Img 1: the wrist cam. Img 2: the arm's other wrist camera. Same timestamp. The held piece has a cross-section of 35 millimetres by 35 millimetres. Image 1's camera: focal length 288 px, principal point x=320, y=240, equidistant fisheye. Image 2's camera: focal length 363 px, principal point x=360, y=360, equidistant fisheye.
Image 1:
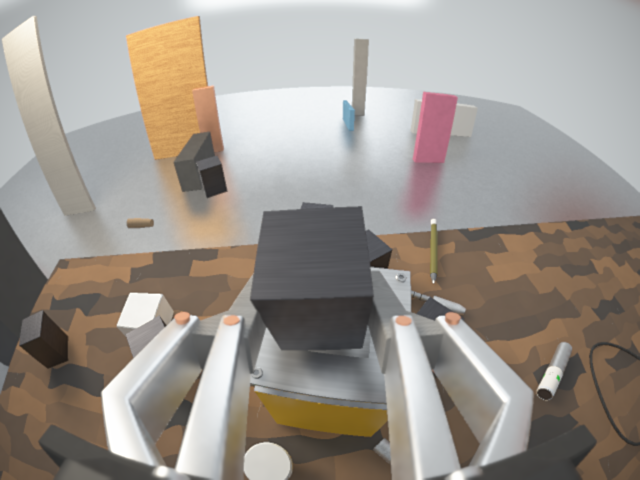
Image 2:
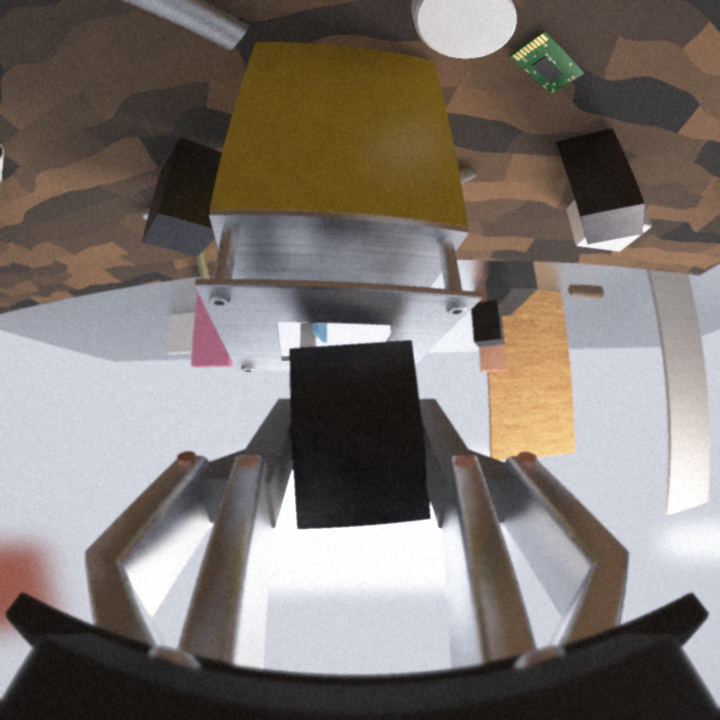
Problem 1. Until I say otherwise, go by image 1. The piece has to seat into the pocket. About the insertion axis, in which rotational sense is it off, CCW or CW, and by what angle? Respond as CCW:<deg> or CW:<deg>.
CCW:9
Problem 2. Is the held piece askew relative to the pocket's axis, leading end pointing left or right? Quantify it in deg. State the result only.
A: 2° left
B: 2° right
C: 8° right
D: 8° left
B
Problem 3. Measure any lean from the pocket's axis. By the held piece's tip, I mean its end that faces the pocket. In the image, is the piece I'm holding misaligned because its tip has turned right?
Yes
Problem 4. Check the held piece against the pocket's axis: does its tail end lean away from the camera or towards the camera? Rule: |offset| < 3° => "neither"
neither
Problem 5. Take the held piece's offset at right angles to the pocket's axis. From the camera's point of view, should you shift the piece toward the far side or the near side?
The far side
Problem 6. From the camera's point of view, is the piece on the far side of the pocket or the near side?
The near side
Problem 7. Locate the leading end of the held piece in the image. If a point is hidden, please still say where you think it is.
x=321, y=313
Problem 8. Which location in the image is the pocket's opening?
x=334, y=318
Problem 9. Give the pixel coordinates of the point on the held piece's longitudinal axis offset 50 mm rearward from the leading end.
x=311, y=248
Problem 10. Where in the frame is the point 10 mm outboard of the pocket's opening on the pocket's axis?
x=334, y=309
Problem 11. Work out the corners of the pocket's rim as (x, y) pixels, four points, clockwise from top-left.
x=303, y=281, x=374, y=289, x=368, y=358, x=289, y=347
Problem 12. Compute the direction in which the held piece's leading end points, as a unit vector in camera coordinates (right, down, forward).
[0.07, 0.62, 0.78]
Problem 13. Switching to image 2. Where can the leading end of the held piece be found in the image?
x=351, y=363
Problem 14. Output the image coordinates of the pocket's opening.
x=333, y=345
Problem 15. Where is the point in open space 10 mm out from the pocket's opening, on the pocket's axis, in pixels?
x=333, y=374
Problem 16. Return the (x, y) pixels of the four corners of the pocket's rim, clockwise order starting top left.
x=276, y=322, x=399, y=325, x=374, y=362, x=281, y=361
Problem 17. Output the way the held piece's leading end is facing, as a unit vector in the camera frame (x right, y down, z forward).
[-0.08, -0.94, 0.32]
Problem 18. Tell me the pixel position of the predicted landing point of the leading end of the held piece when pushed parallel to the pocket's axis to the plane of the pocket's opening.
x=350, y=344
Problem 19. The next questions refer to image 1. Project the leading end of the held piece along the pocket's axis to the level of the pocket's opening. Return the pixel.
x=321, y=319
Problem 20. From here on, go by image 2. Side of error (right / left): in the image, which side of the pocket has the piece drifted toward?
Right
